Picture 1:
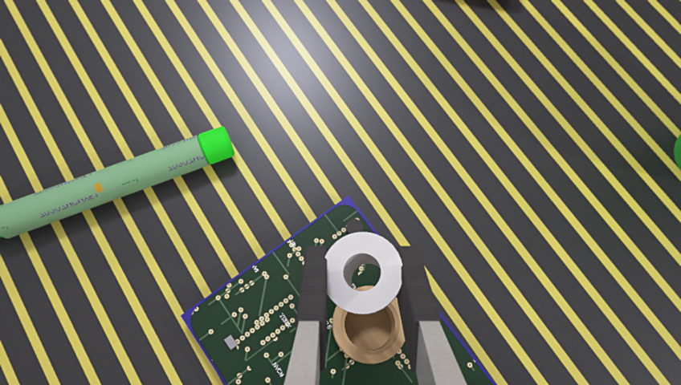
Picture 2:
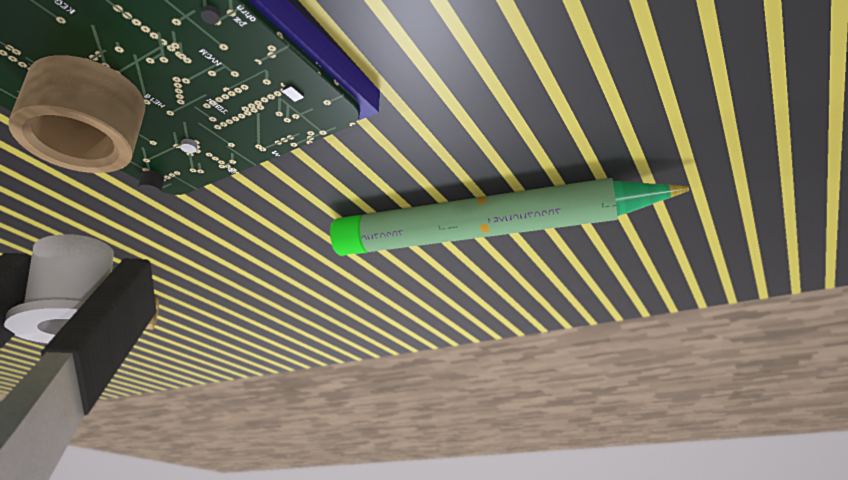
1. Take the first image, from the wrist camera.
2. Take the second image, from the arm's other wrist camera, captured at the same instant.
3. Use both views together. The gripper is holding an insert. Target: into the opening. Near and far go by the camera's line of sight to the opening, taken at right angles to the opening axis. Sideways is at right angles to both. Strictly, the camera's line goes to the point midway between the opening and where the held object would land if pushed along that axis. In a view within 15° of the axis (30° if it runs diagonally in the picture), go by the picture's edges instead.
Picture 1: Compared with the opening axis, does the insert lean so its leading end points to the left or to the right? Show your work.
Leading end at (368, 280)
10 mm back along its center line: (365, 276)
If it were straight, that would be at (370, 276)
The difference has a component of 5.0 px to the left
At about 3.33 px/mm, that's 5.0 / 3.33 = 1.5 mm
Its back end leans asin(1.5 / 10) = 9° that way, so its leading end points to the right
Final answer: right
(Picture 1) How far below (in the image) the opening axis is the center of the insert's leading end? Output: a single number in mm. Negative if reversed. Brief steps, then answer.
Leading end at (368, 280), opening at (370, 323)
Gap along the axis ≈ 22.9 mm
Pushed straight in, it lands at (364, 288)
Its miss has a component of 35.3 px toward the top of the picture
Scale that way ≈ 2.85 px/mm
Offset = 35.3 / 2.85 = 12.4 mm
Final answer: -12.4
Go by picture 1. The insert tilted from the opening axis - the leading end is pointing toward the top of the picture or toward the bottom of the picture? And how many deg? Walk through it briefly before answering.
Leading end at (368, 280)
10 mm back along its center line: (365, 276)
If it were straight, that would be at (370, 276)
The difference has a component of 0.1 px toward the bottom of the picture
At about 3.34 px/mm, that's 0.1 / 3.34 = 0.0 mm
Its back end leans asin(0.0 / 10) = 0° that way
Final answer: 0°
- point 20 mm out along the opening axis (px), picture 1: (373, 320)
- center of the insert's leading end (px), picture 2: (74, 251)
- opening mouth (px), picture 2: (71, 142)
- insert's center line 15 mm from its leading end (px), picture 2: (66, 309)
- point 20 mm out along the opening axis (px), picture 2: (47, 215)
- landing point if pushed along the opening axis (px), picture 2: (98, 171)
